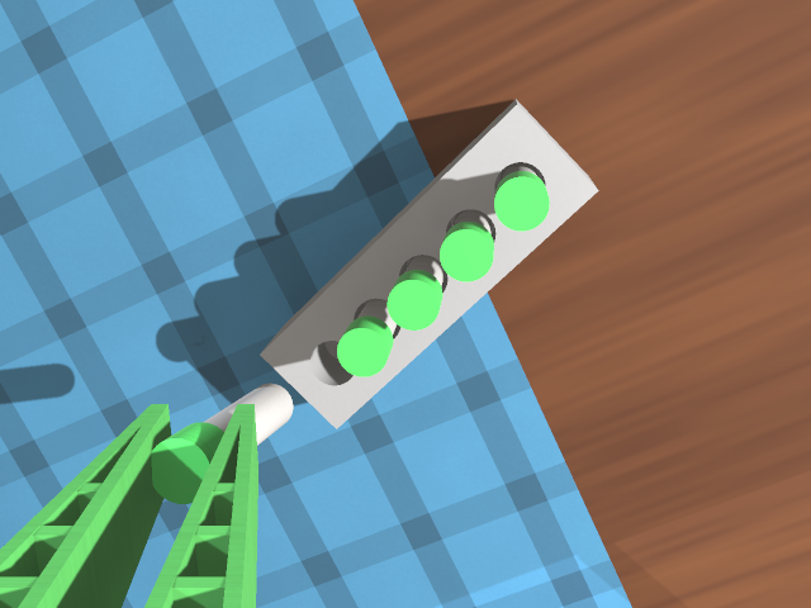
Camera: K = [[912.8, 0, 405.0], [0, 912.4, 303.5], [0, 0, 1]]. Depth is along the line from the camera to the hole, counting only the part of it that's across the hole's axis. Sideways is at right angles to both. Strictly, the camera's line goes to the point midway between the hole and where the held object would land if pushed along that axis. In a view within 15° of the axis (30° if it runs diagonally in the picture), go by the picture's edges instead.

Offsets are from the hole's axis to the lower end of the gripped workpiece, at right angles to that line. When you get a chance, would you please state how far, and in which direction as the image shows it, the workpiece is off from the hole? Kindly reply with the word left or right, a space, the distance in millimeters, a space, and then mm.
left 6.3 mm
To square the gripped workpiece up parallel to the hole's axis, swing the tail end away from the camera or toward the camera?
Away
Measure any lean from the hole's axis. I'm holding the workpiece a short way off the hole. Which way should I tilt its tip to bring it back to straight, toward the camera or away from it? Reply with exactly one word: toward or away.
toward
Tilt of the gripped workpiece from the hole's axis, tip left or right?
Right
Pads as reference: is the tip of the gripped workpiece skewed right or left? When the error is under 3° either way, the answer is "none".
Right
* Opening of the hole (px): (333, 363)
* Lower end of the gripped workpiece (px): (273, 403)
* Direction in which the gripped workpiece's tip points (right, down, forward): [0.22, -0.15, 0.96]
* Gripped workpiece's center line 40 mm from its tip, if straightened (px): (210, 498)
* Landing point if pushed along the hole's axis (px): (309, 349)
